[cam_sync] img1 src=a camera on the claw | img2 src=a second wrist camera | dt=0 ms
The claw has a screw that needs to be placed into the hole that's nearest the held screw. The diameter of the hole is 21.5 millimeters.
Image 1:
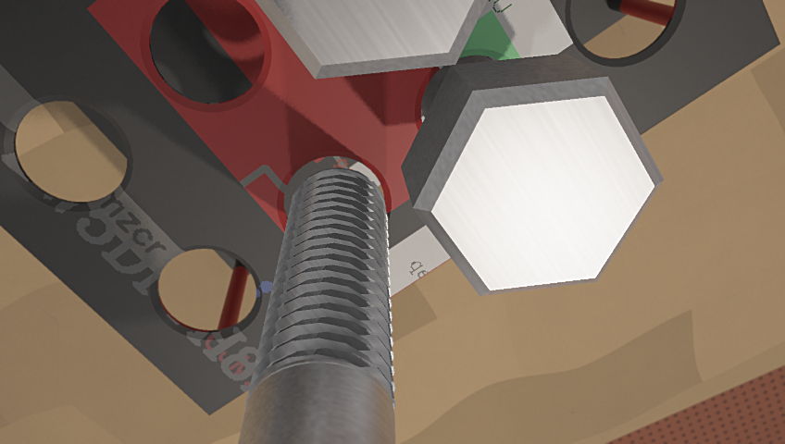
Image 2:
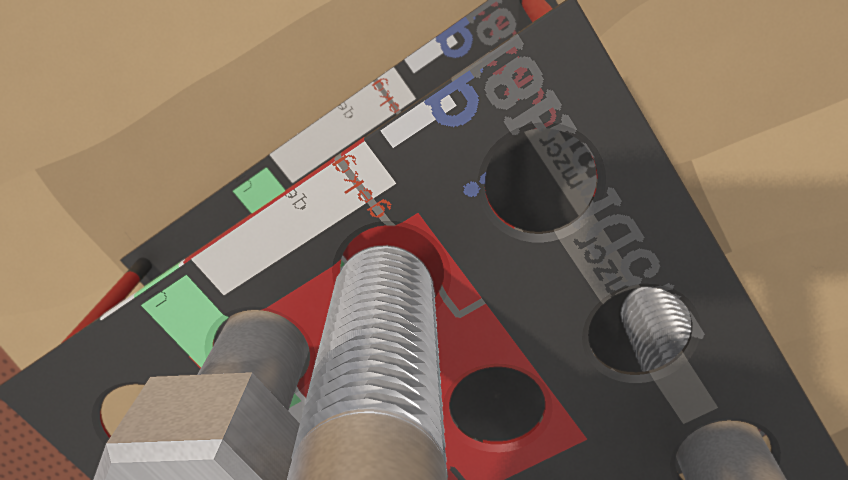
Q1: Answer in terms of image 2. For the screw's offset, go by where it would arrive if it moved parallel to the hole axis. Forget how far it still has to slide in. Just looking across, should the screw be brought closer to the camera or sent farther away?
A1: closer
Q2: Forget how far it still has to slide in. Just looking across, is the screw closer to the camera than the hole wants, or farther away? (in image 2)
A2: farther away
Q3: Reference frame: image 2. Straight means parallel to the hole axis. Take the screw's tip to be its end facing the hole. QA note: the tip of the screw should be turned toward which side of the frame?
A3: Right
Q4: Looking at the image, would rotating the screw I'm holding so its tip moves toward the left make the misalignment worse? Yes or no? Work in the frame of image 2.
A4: Yes
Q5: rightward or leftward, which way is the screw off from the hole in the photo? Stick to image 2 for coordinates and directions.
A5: leftward
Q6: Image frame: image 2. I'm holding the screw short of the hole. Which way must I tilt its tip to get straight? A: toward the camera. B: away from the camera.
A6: A
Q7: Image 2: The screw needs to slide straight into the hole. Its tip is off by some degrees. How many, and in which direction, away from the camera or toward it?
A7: 6 degrees, away from the camera.
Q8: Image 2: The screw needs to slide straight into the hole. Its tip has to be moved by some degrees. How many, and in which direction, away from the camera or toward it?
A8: 6 degrees, toward the camera.
